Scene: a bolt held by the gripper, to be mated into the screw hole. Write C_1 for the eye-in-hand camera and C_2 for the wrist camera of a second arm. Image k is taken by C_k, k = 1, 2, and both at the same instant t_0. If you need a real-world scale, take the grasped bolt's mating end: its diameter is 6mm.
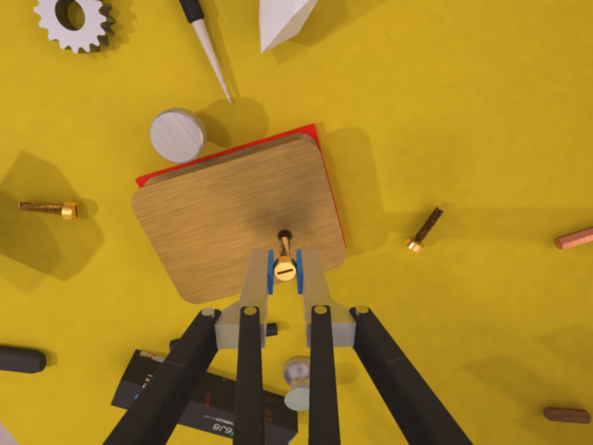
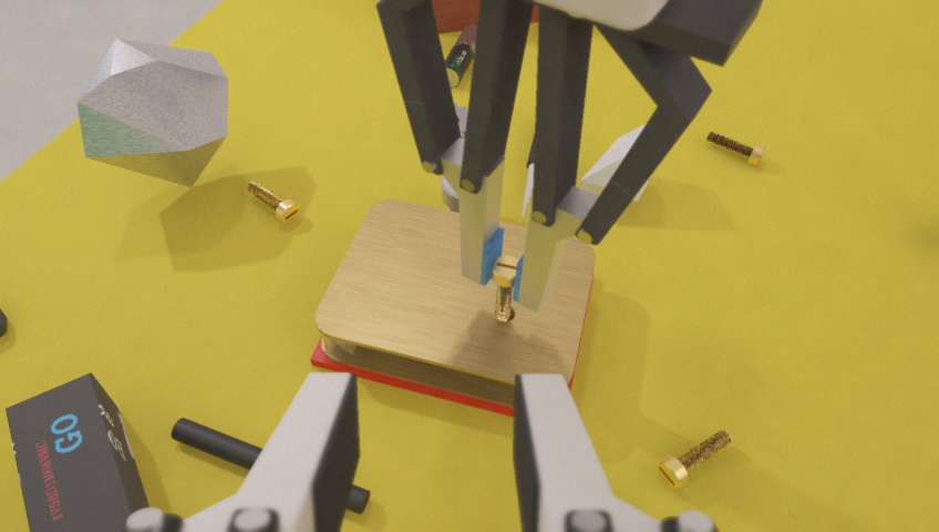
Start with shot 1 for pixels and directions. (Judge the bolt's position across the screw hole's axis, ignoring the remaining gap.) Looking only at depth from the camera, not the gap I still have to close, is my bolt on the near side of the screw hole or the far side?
It's on the far side.
